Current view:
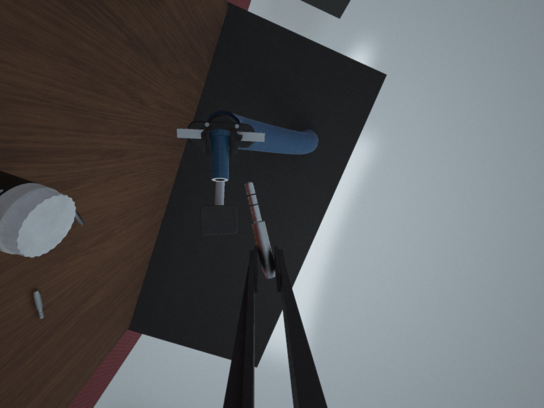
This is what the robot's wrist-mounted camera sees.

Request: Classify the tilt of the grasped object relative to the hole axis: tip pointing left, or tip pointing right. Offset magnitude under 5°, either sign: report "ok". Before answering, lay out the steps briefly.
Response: Tip at x=248, y=182
50 mm back along its center line: x=264, y=249
If it were straight, that would be at x=249, y=252
The difference has a component of 15.4 px right
At about 1.4 px/mm, that's 15.4 / 1.4 = 11.0 mm
Its rear end leans asin(11.0 / 50) = 13° that way, so its tip points left
So: Left

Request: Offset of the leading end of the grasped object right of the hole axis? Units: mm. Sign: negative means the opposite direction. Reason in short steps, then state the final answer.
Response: Tip at x=248, y=182, hole at x=220, y=179
Gap along the axis ≈ 2.1 mm
Pushed straight in, it lands at x=248, y=179
Its miss has a component of 28.3 px right
Scale that way ≈ 1.39 px/mm
Offset = 28.3 / 1.39 = 20.4 mm
So: 20.4
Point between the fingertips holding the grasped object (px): x=266, y=254
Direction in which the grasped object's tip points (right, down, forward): [-0.23, -0.97, 0.04]
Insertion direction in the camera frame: [-0.03, -0.99, 0.13]
